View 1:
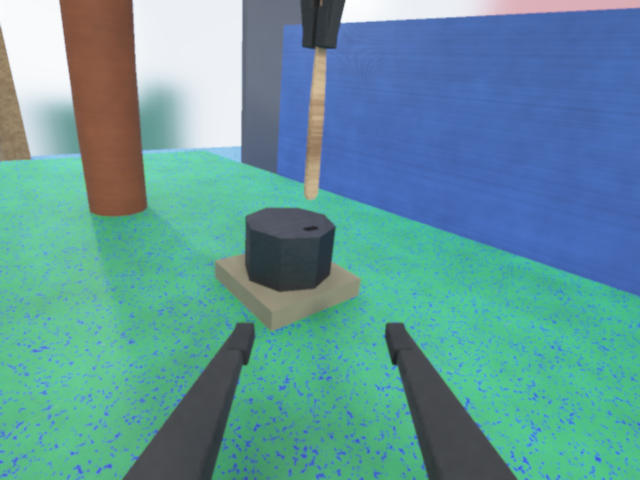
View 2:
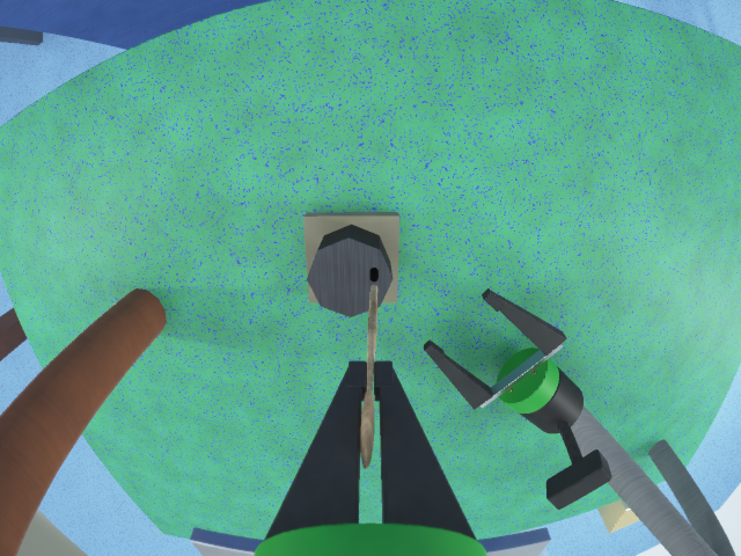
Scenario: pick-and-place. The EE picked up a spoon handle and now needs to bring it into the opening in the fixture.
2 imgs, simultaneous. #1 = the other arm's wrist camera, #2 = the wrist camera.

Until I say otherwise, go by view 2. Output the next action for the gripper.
Move the spoon handle 2.8 mm toward the camera. Then guide it straight in.
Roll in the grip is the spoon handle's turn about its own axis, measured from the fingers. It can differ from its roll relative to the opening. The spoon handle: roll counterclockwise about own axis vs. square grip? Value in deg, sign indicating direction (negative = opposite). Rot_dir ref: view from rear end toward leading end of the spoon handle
-1
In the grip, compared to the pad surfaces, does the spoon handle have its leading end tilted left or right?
right
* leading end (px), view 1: (310, 198)
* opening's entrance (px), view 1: (310, 228)
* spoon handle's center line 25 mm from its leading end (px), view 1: (312, 165)
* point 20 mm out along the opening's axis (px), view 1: (313, 203)
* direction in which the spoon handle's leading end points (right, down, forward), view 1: [-0.08, 0.92, 0.37]
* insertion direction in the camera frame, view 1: [-0.10, 0.91, 0.39]
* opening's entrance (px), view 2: (374, 274)
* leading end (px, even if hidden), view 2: (374, 289)
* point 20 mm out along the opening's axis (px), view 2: (374, 284)
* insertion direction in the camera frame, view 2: [0.00, -0.38, 0.92]
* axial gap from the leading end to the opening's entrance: 24.2 mm
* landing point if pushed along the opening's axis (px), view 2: (373, 277)
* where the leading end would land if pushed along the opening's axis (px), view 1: (307, 229)
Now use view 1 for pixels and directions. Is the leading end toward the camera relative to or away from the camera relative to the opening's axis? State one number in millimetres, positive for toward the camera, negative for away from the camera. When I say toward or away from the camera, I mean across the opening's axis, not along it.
1.7
